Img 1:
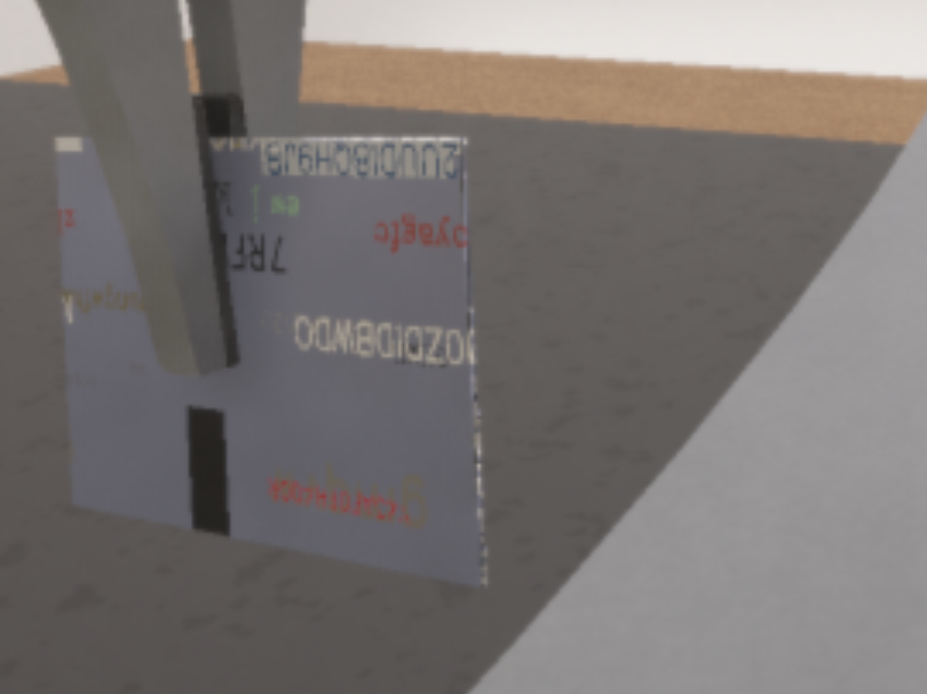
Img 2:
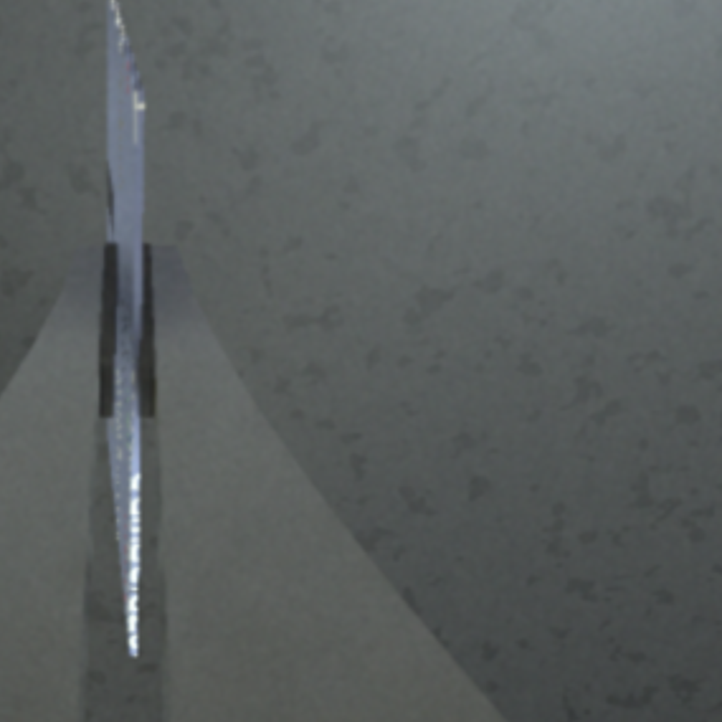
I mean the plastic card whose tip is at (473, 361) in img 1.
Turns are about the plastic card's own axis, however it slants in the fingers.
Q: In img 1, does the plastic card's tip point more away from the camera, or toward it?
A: toward
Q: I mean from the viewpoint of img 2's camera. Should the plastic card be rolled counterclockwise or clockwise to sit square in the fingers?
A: clockwise
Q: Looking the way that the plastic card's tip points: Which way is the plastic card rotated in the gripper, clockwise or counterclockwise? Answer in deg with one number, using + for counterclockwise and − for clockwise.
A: 5
